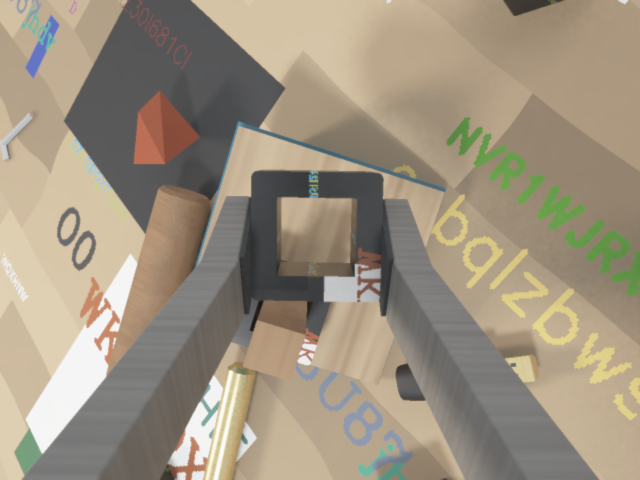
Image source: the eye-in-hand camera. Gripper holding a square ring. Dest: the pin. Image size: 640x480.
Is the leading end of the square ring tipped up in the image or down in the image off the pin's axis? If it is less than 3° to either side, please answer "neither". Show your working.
Leading end at (316, 228)
10 mm back along its center line: (316, 233)
If it were straight, that would be at (316, 233)
The difference has a component of 0.0 px up in the image
At about 4.2 px/mm, that's 0.0 / 4.2 = 0.0 mm
Its back end leans asin(0.0 / 10) = 0° that way
=> neither
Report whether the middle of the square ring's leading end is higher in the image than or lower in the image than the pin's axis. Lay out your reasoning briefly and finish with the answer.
Leading end at (316, 228), pin at (274, 350)
Gap along the axis ≈ 6.1 mm
Pushed straight on, it lands at (316, 225)
Its miss has a component of 125.4 px up in the image
Scale that way ≈ 3.64 px/mm
Offset = 125.4 / 3.64 = 34.5 mm
=> Higher
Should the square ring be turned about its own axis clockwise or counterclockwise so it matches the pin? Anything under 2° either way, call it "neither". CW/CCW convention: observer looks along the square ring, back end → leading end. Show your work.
Across its leading end, its midline runs from (258, 227) to (373, 229)
Matched to the pin, that would run from (261, 210) to (370, 245)
So it's rolled about 17° counterclockwise
=> Clockwise
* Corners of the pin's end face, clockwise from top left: (257, 320), (305, 335), (290, 381), (242, 366)
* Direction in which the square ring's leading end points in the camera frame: [-0.01, -0.14, 0.99]
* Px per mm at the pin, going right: 3.7
